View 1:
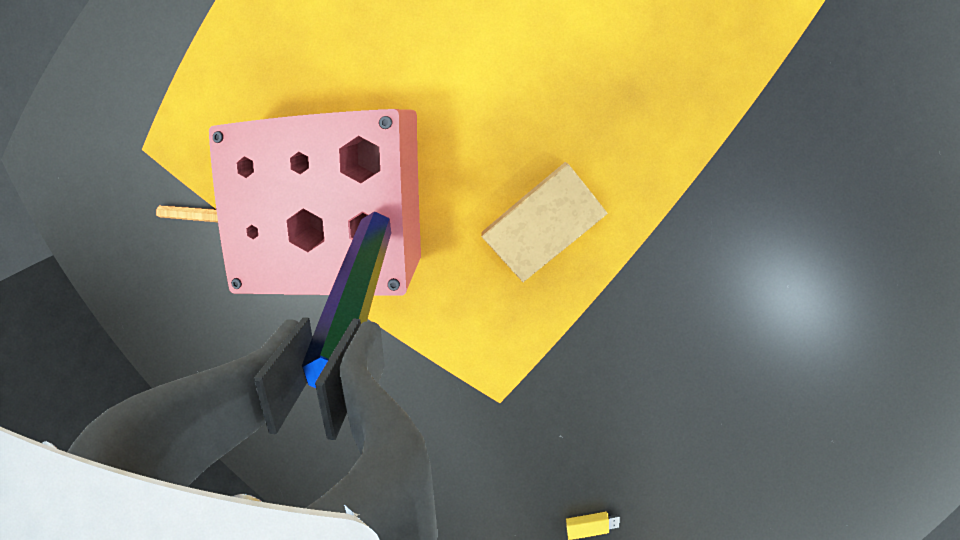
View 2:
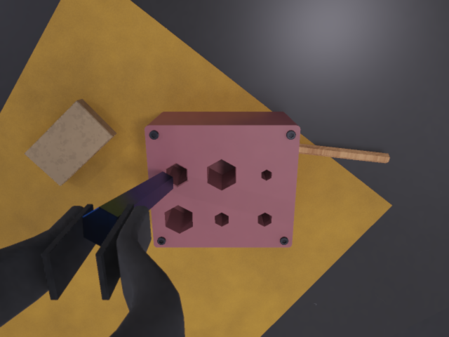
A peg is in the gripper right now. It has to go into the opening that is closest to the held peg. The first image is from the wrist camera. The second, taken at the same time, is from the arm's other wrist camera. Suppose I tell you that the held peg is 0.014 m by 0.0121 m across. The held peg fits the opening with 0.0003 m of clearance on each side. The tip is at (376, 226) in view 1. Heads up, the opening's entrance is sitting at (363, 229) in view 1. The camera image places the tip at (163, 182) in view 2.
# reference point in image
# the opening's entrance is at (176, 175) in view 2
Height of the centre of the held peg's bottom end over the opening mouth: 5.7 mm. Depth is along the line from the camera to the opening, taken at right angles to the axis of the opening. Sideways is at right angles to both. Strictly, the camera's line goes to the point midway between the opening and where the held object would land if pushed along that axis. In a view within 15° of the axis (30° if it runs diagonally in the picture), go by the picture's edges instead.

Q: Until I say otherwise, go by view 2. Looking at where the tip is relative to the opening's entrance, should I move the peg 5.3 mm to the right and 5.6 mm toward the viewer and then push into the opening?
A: No. Swing the peg's tail end 8° to the right and 9° away from the viewer, pivoting on its tip. Then make that move, and push it straight in.
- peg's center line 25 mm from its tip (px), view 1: (366, 255)
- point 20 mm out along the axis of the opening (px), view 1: (351, 242)
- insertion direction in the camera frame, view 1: [0.00, -0.33, 0.94]
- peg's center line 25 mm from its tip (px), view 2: (152, 190)
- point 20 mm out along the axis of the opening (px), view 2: (171, 187)
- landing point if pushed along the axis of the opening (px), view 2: (165, 179)
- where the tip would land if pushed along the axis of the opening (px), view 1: (379, 222)
